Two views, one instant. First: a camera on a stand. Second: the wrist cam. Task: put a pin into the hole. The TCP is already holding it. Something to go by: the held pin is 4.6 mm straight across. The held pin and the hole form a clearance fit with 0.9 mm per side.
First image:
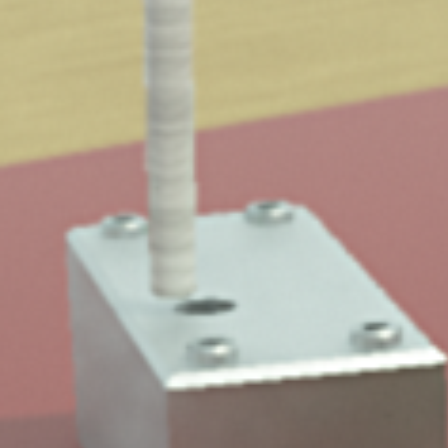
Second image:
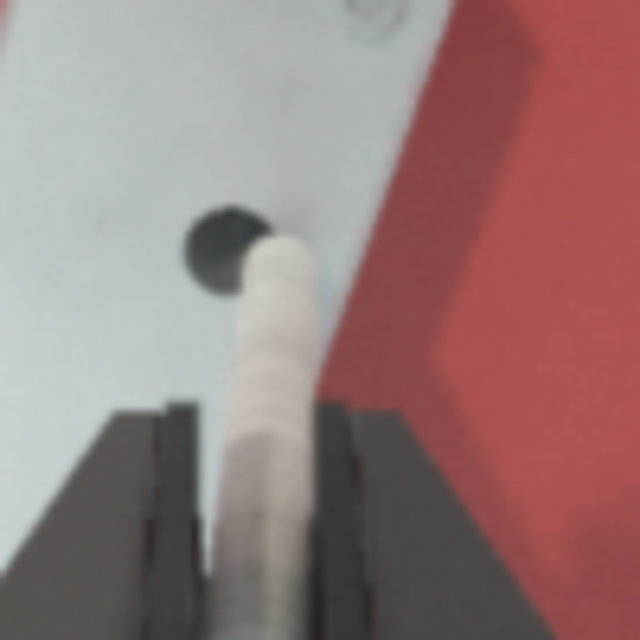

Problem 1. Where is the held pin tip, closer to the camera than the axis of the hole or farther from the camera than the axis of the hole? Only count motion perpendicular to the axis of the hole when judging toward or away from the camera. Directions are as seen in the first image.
Closer
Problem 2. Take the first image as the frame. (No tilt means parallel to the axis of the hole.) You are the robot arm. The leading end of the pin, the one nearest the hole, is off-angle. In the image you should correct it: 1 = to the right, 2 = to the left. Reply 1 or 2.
1
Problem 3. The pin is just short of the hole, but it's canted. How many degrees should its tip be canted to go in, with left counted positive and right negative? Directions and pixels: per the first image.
-2°
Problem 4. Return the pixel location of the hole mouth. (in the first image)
[205, 307]
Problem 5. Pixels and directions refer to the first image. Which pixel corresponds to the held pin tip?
[173, 296]
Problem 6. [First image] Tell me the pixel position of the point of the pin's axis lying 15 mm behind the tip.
[170, 146]
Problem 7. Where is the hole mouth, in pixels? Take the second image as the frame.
[230, 252]
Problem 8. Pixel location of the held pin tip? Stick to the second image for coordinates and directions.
[281, 267]
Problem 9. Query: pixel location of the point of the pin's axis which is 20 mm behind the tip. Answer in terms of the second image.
[272, 389]
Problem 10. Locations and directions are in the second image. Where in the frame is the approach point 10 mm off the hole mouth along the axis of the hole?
[228, 306]
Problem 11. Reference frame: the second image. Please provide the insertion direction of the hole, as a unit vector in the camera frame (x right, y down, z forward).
[0.00, -0.29, 0.96]
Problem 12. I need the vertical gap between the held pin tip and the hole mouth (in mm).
2
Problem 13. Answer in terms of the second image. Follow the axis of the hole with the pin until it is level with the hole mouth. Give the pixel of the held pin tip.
[281, 259]
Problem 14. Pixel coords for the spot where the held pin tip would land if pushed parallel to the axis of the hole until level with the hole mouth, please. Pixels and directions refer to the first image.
[174, 311]
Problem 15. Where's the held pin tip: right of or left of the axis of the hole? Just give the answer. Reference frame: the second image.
Right
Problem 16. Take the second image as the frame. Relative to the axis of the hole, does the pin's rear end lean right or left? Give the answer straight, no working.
Left
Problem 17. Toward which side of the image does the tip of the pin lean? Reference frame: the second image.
Right
